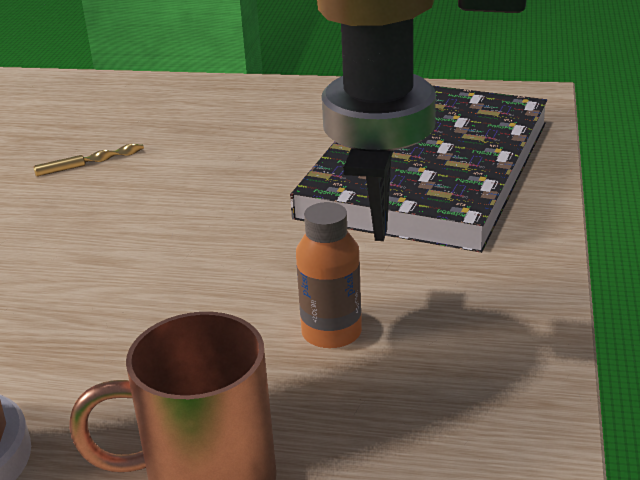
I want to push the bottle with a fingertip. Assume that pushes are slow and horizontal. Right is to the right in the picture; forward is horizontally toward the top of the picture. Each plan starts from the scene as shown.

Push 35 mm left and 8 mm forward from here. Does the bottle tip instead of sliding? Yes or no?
Yes

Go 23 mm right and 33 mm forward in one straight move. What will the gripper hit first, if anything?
Nothing

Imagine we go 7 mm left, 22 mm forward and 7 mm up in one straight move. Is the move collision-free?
Yes.
